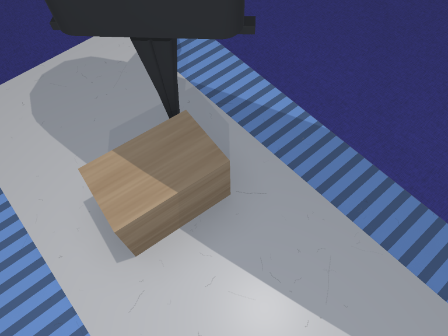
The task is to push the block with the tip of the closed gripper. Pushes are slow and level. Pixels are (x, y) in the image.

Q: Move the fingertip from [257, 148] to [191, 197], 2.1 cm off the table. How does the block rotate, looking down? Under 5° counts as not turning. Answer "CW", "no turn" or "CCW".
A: CW
